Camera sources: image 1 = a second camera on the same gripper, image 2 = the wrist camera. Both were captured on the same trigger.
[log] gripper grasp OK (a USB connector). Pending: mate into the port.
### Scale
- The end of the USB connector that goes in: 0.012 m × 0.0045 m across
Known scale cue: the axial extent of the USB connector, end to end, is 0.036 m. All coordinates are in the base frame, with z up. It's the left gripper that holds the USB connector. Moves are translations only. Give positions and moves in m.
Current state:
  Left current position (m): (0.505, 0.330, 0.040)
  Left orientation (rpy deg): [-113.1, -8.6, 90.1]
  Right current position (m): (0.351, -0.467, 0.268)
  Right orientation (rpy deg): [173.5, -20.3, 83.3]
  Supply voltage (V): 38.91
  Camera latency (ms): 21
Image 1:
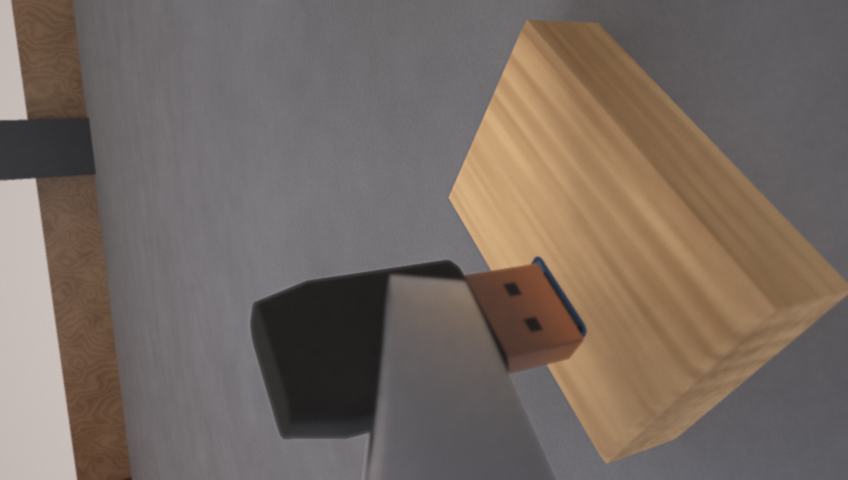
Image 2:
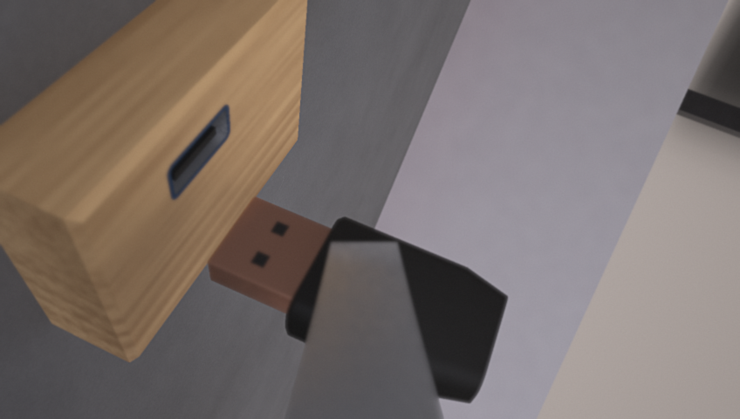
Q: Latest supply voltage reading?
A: 38.91 V
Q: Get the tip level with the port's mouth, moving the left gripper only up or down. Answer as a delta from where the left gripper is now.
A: (0.000, 0.000, -0.007)
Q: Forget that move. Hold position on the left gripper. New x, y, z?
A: (0.505, 0.330, 0.040)
